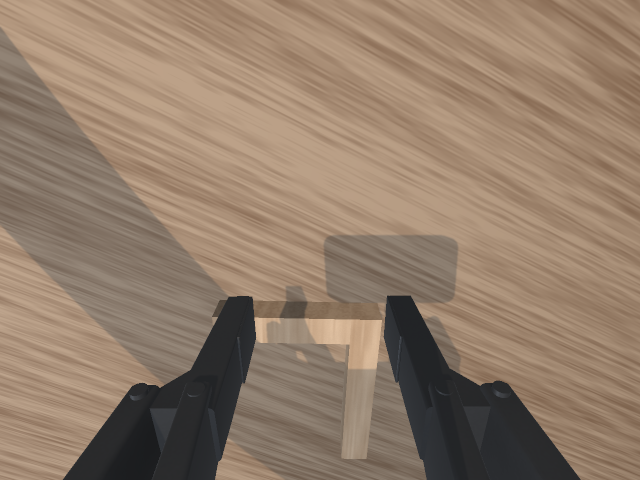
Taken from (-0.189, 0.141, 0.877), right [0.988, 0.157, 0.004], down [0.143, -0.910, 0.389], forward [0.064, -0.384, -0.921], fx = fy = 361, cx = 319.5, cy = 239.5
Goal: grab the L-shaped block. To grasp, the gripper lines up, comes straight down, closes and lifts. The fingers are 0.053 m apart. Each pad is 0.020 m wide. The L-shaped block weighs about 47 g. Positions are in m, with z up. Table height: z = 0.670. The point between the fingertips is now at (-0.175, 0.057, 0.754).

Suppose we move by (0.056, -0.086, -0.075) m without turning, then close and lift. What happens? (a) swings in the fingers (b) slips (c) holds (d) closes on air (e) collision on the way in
c

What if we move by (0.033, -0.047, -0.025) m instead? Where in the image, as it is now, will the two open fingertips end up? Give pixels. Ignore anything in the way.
(318, 371) and (419, 370)

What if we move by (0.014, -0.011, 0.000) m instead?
(286, 344) and (412, 343)

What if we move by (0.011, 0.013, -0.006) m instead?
(287, 286) and (417, 285)
